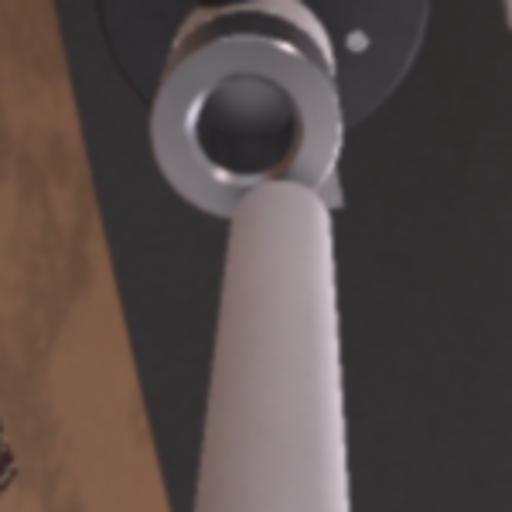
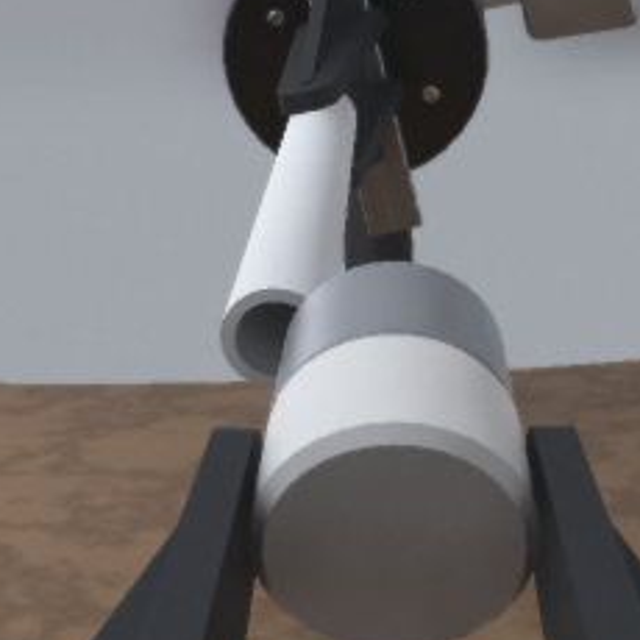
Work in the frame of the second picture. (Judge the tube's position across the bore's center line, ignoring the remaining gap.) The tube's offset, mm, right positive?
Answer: -16.7 mm

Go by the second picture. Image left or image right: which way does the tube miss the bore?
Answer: Image left

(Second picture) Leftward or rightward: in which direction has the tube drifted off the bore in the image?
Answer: Leftward
